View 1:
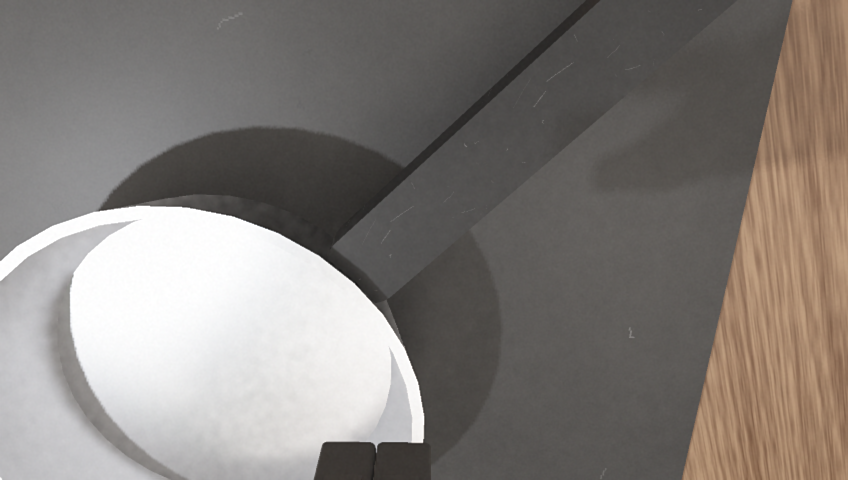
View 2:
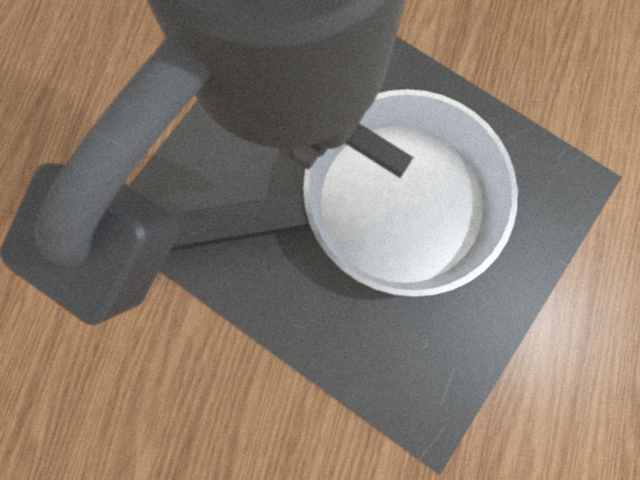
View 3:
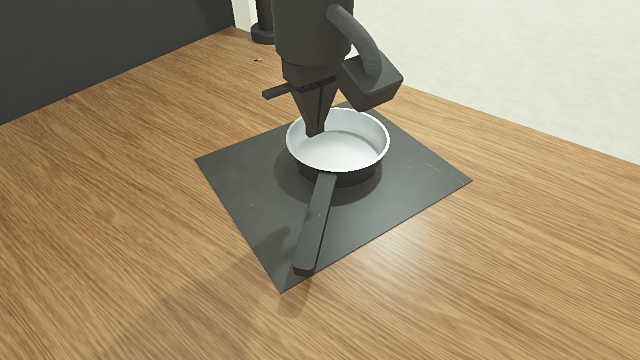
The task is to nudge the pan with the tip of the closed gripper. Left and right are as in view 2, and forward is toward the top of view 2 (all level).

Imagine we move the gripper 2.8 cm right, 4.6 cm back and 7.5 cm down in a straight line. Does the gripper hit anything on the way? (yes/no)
yes
